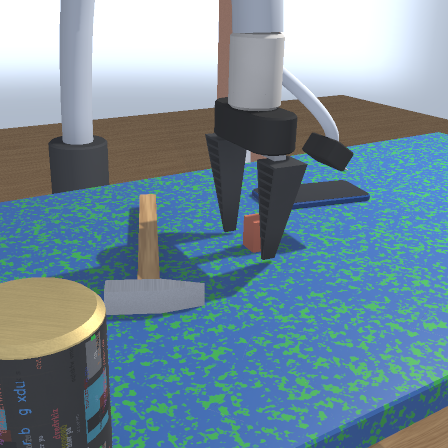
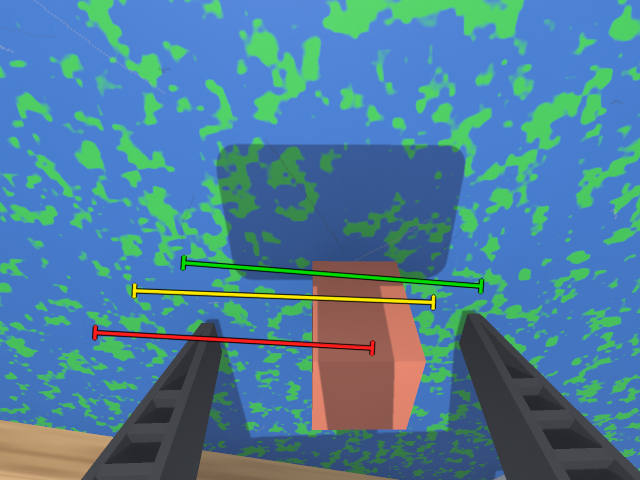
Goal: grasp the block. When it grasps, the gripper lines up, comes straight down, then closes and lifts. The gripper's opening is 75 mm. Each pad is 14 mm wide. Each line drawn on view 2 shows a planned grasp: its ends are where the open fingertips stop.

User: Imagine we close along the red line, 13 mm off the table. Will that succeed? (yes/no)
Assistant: no

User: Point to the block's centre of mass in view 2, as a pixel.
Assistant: [356, 340]
